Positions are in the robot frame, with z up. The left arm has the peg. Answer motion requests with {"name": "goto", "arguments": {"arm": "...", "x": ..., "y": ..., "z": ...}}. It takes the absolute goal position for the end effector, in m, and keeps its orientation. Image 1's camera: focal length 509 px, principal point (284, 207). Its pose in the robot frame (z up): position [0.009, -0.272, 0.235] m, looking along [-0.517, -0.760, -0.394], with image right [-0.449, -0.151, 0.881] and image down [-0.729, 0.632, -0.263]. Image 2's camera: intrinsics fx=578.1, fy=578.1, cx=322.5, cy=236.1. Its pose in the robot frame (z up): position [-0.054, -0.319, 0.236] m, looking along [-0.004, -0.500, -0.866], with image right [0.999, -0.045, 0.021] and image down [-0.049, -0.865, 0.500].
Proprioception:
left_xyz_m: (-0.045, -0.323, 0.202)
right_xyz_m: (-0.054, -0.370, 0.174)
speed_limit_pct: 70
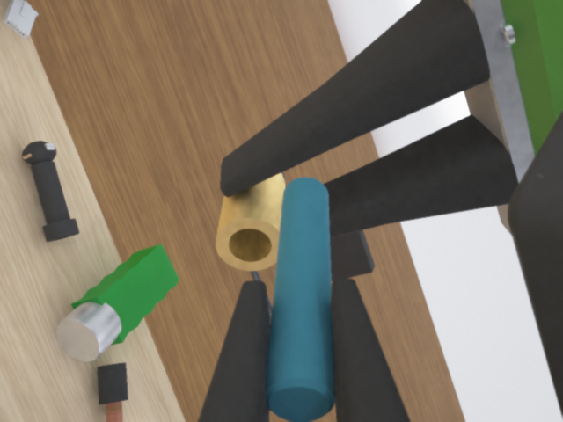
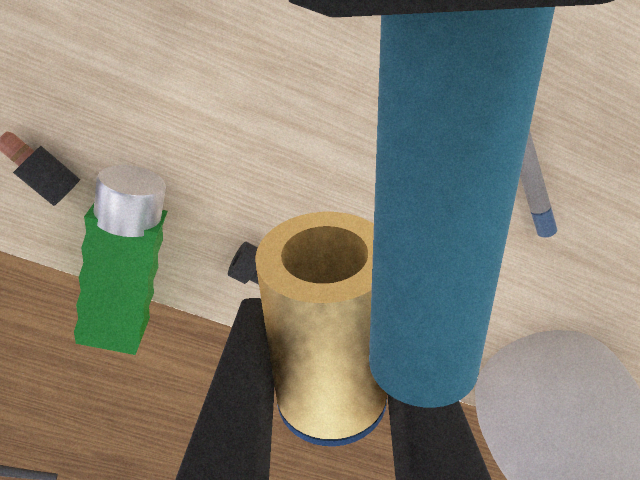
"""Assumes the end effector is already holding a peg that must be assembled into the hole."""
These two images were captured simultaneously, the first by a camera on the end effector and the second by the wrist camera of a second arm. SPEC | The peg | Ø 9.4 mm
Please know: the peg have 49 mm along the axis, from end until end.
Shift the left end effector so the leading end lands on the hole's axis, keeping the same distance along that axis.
{"name": "goto", "arguments": {"arm": "left", "x": -0.053, "y": -0.320, "z": 0.184}}
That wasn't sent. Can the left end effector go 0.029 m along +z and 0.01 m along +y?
{"name": "goto", "arguments": {"arm": "left", "x": -0.045, "y": -0.313, "z": 0.231}}
